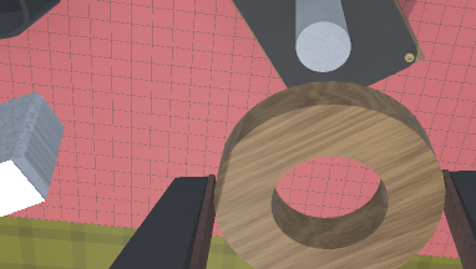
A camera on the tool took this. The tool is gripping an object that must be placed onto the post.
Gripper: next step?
Shift the object 0.0029 m right. Then slide it straight on.
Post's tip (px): (323, 47)
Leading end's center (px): (327, 175)
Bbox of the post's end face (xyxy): [296, 21, 350, 71]
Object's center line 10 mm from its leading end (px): (329, 201)
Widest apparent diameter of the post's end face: 55 px
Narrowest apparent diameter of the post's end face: 50 px
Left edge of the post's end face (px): (296, 50)
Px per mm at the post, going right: 2.6
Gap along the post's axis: 0.0801 m
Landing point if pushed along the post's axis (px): (315, 48)
